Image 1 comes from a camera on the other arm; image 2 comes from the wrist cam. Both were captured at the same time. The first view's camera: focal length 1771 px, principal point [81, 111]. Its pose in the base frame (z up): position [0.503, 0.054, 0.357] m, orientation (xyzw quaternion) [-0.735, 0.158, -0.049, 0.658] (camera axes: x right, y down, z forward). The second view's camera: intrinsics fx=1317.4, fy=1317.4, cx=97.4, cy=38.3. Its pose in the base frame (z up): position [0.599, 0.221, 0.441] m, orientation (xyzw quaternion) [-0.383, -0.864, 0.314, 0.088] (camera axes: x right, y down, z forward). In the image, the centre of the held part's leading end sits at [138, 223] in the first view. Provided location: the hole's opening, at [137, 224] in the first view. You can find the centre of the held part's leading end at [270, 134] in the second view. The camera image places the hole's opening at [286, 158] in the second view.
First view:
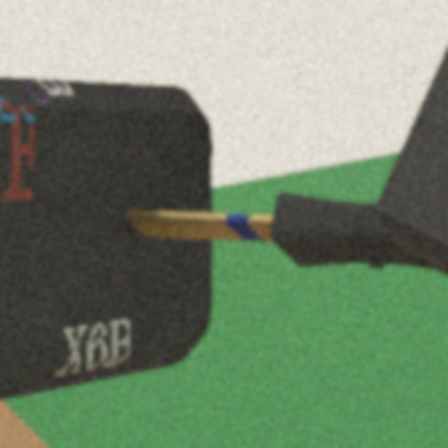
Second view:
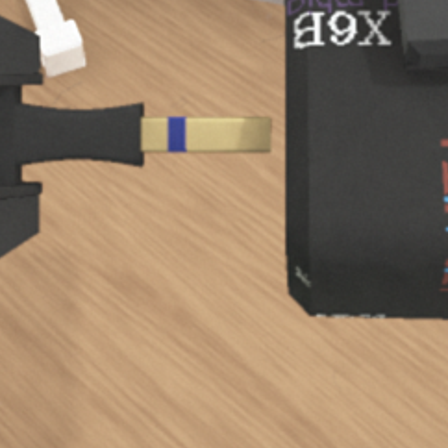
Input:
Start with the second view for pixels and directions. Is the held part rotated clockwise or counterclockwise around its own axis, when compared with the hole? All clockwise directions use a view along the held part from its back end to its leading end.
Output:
Clockwise
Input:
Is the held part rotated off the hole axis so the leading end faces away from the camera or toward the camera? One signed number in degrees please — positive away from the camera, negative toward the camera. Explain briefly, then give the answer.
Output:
Leading end at [270, 134]
20 mm back along its center line: [70, 134]
If it were straight, that would be at [70, 134]
The difference has a component of 0.0 px toward the camera
At about 1.75 px/mm, that's 0.0 / 1.75 = 0.0 mm
Its back end leans asin(0.0 / 20) = 0° that way
So: 0
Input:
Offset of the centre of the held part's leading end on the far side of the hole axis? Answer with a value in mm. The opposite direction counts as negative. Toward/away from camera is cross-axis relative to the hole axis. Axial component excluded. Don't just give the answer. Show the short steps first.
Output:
The second view: leading end at [270, 134], hole at [286, 158]
The first view: leading end at [138, 223], hole at [137, 224]
Let g be the gap along the axis, d the offset away from the second view's camera, and s the offset downward in the second view
s ≈ -2.3 mm
In the second view it looks 1.5 mm out along the axis: 1.0 g - 0.02 d = 1.5
In the first view it looks -0.1 mm across the axis (down is positive): 0.95 d + 0.31 s = -0.1
Solving: g = 1.5 mm, d = 0.6 mm
So: 0.6
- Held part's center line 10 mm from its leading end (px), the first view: [257, 228]
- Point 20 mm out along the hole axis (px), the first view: [382, 235]
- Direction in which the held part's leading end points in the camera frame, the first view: [-0.83, 0.00, 0.56]
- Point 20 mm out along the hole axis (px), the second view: [84, 157]
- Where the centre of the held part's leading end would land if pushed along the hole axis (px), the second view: [286, 135]
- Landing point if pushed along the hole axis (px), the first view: [120, 222]
